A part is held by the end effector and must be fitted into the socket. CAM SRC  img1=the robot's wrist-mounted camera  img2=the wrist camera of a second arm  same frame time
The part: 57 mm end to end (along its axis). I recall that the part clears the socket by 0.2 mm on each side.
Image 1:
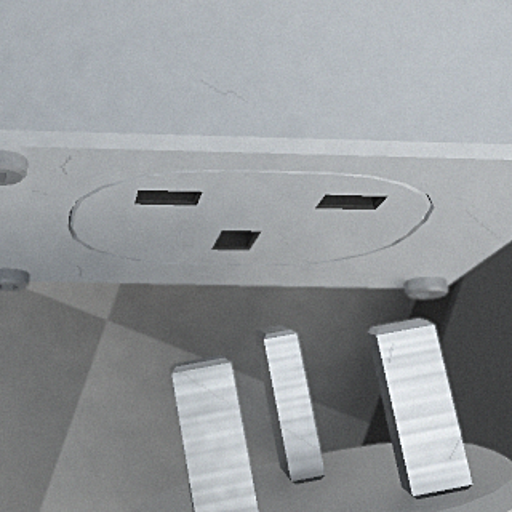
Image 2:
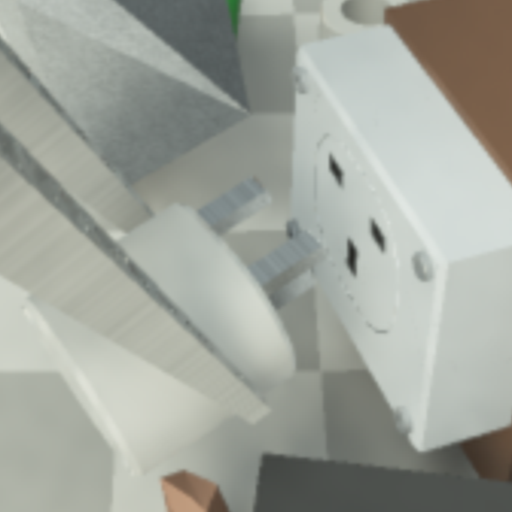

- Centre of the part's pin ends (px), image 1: x=284, y=334
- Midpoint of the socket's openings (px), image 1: x=245, y=223
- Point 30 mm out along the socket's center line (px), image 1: x=263, y=493
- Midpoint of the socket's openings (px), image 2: x=353, y=233
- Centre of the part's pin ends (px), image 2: x=300, y=244
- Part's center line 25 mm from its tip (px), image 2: x=204, y=306
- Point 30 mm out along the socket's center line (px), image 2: x=226, y=267
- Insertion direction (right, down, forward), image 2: [0.94, -0.23, 0.24]
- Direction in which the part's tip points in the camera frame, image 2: [0.83, -0.53, 0.19]
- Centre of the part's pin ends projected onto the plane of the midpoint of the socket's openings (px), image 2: x=360, y=228
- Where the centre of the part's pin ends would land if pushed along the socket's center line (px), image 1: x=274, y=214
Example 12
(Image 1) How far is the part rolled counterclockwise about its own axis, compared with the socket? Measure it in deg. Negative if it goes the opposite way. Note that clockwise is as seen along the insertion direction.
5
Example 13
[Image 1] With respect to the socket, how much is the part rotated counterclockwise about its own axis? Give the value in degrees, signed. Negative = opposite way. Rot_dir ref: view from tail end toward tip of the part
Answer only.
5
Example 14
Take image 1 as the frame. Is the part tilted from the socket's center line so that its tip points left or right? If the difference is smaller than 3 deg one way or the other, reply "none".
Left
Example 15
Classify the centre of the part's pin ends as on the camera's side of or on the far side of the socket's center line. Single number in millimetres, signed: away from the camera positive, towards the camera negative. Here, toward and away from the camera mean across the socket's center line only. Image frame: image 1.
-3.5
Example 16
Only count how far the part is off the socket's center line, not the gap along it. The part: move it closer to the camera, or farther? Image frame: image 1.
Farther
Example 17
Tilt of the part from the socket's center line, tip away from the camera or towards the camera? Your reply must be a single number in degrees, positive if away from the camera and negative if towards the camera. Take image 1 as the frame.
-17
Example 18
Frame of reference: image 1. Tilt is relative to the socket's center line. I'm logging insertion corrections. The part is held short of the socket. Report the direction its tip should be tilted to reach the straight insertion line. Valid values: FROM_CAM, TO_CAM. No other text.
FROM_CAM
